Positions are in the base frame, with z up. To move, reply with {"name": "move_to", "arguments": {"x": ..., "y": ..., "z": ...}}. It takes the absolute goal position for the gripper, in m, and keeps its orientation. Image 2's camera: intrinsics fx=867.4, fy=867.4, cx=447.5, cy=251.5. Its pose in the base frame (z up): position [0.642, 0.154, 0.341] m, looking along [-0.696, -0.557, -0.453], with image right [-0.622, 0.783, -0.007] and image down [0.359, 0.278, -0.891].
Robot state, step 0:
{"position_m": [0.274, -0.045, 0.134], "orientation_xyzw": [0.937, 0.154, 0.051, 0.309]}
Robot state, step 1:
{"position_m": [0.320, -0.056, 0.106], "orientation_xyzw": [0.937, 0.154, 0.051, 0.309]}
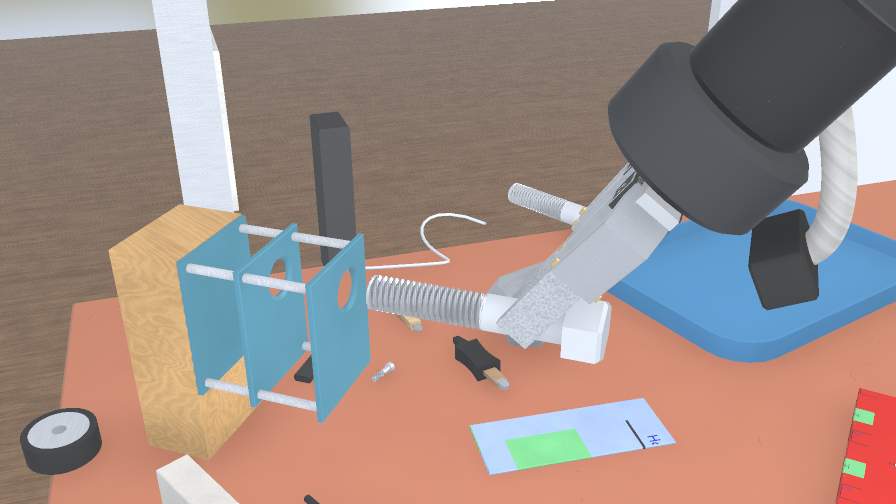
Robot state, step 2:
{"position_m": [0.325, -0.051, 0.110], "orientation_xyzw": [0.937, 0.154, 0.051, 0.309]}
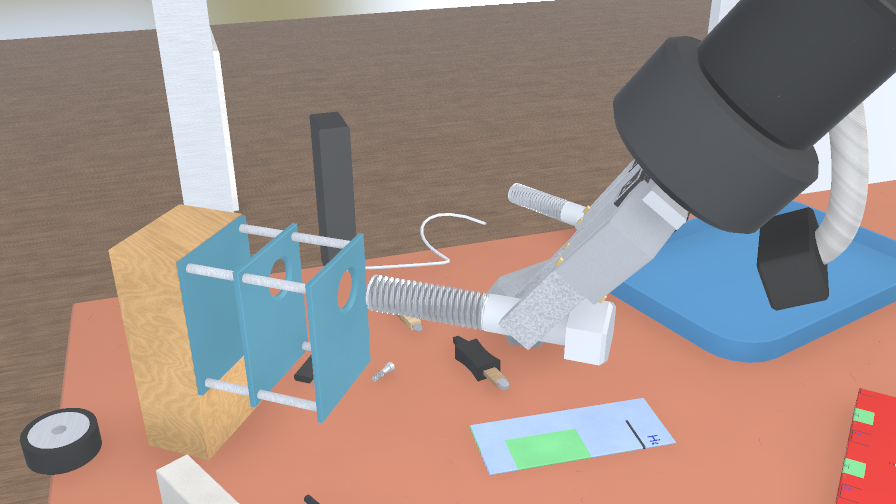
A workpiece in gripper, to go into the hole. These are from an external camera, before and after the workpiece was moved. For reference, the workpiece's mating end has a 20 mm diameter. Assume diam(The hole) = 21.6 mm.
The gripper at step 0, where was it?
[0.274, -0.045, 0.134]

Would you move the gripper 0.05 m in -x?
{"name": "move_to", "arguments": {"x": 0.275, "y": -0.051, "z": 0.110}}
